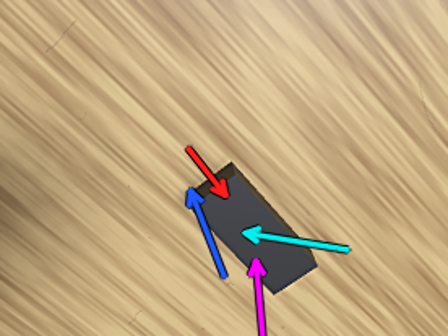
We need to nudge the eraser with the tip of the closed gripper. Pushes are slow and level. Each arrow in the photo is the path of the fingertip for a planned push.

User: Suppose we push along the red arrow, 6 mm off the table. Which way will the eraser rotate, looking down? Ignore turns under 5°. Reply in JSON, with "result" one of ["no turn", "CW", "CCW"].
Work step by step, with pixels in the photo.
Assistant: The push goes from [188, 148] to [225, 195].
In the photo, it goes mostly down.
The center of mass is at [253, 230].
The push's line passes through the center of mass.
Pushing down, through the center of mass, slides it with almost no turn.
Answer: {"result": "no turn"}
